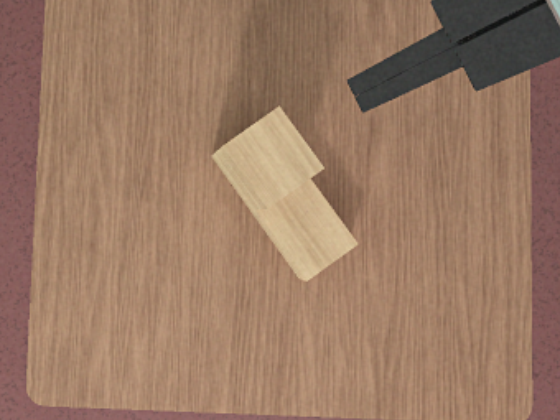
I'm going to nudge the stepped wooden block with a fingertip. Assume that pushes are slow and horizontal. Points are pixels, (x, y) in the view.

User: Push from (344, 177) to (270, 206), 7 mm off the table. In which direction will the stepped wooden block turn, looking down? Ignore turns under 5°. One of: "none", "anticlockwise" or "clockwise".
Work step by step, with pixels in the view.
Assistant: In the view, it goes mostly left.
The center of mass is at (275, 181). Projected to the push's height, it's at (270, 183).
The push's line passes below the center of mass.
Pushing left, below the center of mass, turns it clockwise.
Answer: clockwise
